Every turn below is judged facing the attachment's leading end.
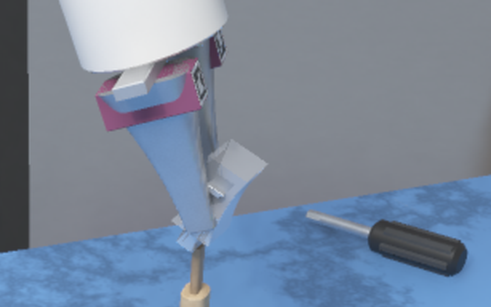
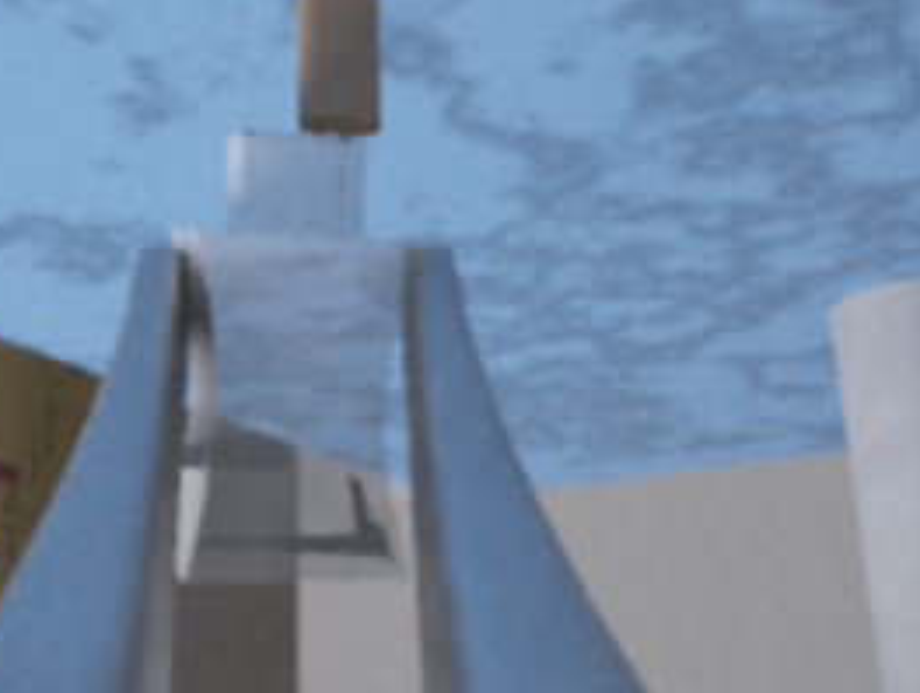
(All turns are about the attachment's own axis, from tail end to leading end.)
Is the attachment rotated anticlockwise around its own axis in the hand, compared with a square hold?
Yes
